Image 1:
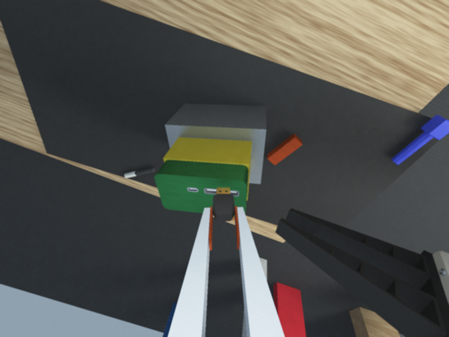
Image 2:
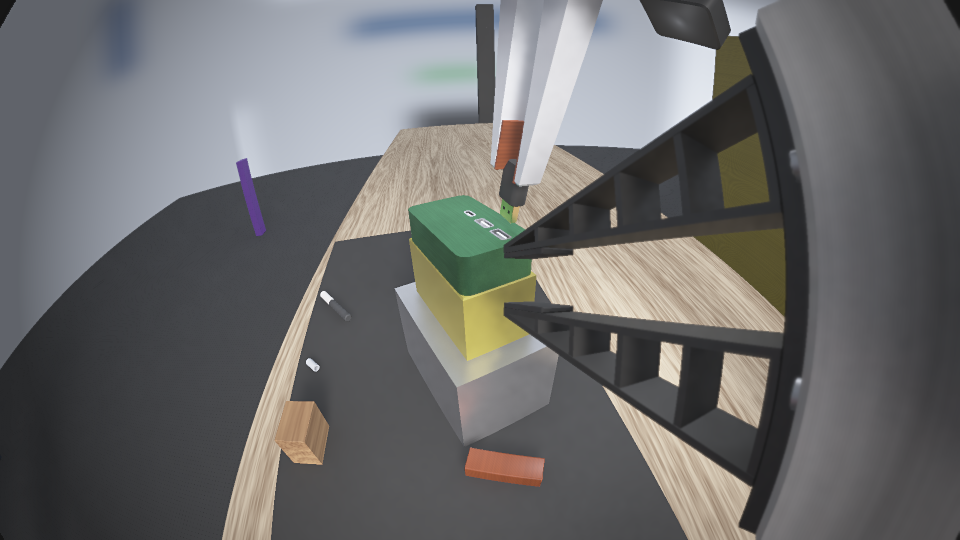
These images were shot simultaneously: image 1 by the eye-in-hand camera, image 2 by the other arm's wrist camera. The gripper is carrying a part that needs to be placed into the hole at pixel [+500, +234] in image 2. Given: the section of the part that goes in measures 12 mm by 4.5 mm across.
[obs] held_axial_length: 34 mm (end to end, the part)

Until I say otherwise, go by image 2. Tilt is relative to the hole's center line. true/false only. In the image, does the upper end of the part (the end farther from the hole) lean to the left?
false

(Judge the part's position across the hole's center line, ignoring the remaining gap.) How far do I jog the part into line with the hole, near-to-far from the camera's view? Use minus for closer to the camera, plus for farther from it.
-10.1 mm

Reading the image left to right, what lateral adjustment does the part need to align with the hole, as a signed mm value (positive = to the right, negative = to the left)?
-4.2 mm

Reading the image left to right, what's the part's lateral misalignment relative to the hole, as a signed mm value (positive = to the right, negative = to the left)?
+4.2 mm

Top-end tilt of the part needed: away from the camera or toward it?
The top end needs tilting 6° away from the camera.

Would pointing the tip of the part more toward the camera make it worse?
No
